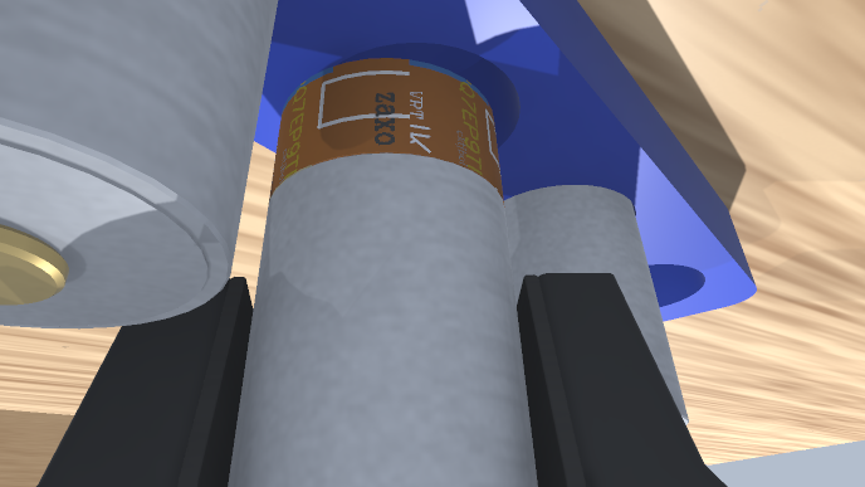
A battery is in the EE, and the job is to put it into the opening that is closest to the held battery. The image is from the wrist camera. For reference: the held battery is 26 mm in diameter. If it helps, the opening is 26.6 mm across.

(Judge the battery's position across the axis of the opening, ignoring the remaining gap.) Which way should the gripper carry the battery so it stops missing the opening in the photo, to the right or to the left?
It should carry it to the right.
